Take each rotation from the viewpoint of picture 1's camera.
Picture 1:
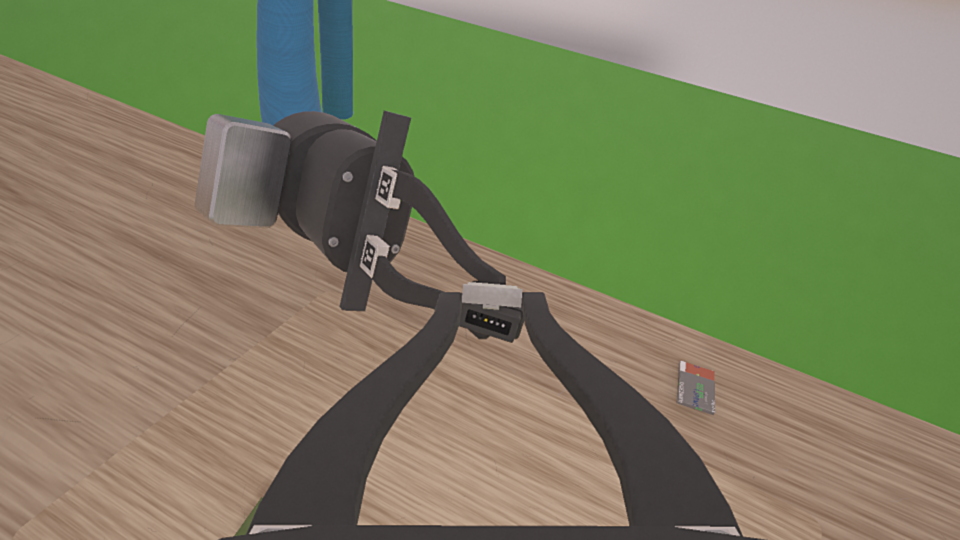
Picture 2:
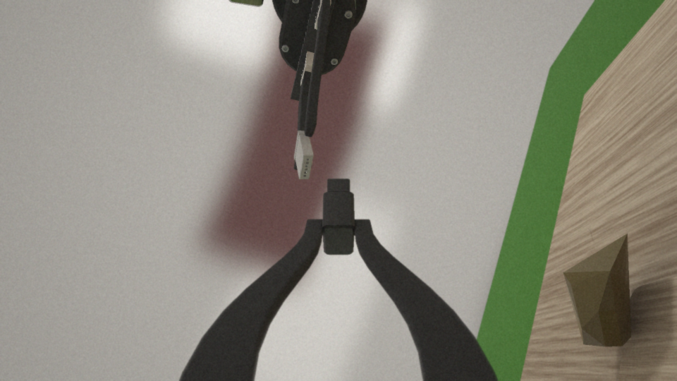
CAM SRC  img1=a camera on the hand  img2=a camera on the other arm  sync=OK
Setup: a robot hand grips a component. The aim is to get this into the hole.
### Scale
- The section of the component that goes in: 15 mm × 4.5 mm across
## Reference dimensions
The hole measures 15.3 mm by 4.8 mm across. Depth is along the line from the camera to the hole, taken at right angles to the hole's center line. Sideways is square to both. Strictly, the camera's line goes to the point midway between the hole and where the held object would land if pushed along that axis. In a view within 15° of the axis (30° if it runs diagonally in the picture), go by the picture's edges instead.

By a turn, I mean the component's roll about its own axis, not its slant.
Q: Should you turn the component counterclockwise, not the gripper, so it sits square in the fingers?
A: Yes
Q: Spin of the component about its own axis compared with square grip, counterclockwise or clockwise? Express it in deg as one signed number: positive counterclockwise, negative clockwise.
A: -5
